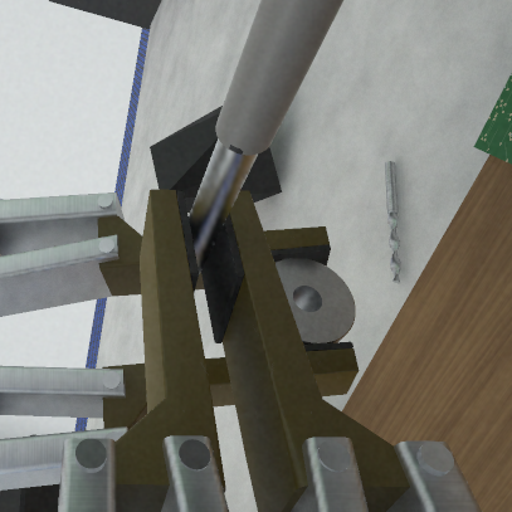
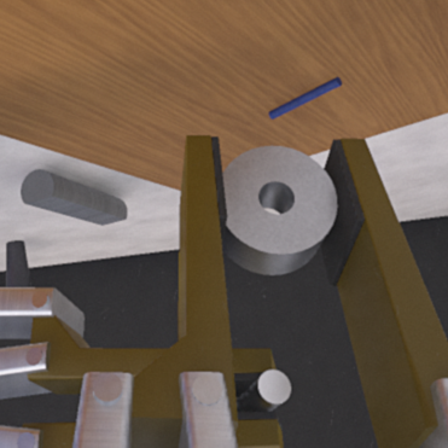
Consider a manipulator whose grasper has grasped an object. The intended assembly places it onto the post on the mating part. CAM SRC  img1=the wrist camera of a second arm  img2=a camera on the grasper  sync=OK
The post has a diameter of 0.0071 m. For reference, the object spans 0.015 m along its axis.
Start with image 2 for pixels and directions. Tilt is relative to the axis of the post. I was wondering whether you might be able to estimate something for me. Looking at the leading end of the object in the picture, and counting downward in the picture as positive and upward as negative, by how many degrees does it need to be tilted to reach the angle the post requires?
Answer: +3°

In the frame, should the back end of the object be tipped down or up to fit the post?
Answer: up

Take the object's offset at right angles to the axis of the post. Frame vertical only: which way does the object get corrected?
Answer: Toward the bottom

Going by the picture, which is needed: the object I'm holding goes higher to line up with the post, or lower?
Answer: lower

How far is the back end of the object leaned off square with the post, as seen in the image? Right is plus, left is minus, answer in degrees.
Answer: -5°

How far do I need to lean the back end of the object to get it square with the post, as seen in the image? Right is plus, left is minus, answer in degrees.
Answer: 5°

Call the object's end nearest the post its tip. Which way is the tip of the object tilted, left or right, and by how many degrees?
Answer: Right, 5 degrees
